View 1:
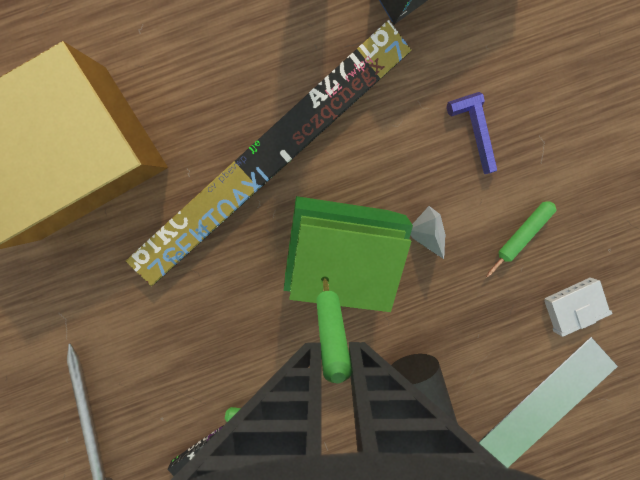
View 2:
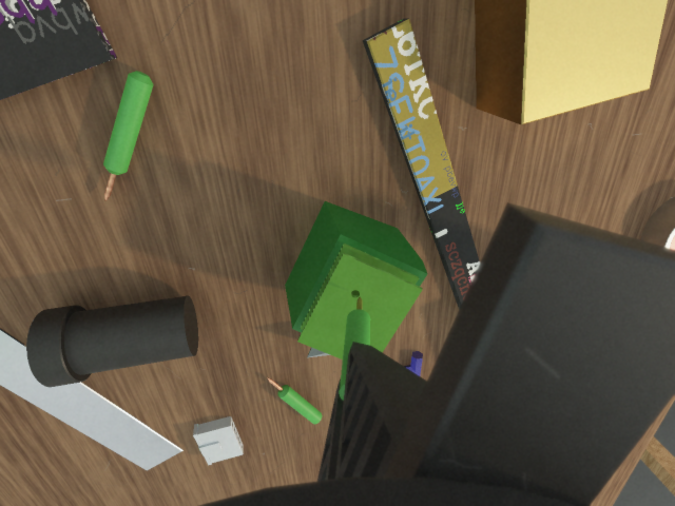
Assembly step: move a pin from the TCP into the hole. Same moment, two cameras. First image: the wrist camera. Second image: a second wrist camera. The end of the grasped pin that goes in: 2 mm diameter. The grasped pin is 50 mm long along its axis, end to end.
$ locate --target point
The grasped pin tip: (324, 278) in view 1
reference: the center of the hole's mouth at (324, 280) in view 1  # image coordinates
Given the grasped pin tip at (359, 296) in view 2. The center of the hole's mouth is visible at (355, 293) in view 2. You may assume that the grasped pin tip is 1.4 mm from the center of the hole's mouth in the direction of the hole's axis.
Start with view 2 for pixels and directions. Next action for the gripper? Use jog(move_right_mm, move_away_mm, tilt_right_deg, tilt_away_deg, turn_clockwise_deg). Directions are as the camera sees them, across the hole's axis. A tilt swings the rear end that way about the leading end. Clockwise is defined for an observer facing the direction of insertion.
jog(-1.6, -0.4, 2, -1, 0)
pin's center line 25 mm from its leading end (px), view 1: (330, 318)
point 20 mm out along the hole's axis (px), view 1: (327, 309)
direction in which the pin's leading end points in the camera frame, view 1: [-0.07, -0.44, 0.89]
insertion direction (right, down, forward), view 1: [-0.04, -0.41, 0.91]
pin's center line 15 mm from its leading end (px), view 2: (358, 320)
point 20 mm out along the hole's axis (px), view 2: (355, 324)
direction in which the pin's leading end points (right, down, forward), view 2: [0.07, -0.42, 0.90]
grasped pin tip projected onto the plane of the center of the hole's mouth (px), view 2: (359, 294)
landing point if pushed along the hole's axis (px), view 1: (324, 276)
